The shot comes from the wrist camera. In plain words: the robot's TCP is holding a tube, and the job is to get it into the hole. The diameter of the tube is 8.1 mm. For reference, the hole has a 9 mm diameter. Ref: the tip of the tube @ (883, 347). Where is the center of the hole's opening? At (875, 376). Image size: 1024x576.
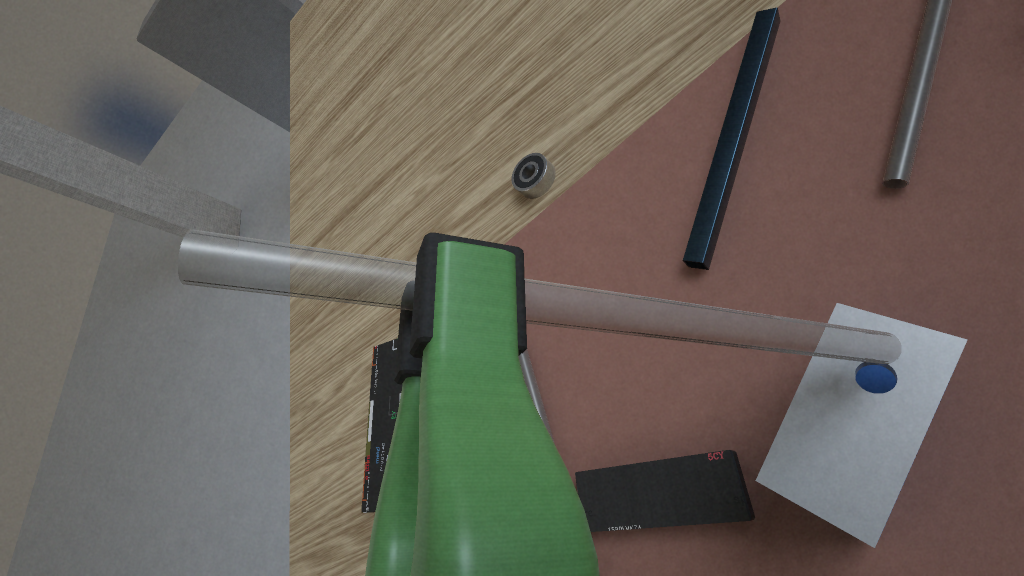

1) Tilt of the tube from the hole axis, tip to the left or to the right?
right
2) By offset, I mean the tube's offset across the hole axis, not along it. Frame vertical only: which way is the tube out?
Toward the top
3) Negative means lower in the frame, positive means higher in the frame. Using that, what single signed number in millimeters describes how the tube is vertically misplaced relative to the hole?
+5 mm
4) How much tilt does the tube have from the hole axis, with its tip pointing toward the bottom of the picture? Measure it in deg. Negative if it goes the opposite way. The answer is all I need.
0
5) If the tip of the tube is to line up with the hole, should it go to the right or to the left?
left
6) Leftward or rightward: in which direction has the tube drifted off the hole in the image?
Rightward
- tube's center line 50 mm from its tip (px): (726, 327)
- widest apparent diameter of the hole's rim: 43 px
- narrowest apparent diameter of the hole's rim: 33 px
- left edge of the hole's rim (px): (855, 378)
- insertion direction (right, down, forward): [0.59, 0.31, 0.74]
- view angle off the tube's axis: 32°
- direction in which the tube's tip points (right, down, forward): [0.94, 0.13, 0.32]
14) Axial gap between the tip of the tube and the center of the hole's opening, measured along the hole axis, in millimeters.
Can't tell exactly from nearly end-on: probably 3 to 20 mm. A side view would help.
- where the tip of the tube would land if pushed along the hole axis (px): (882, 357)
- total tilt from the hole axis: 34°
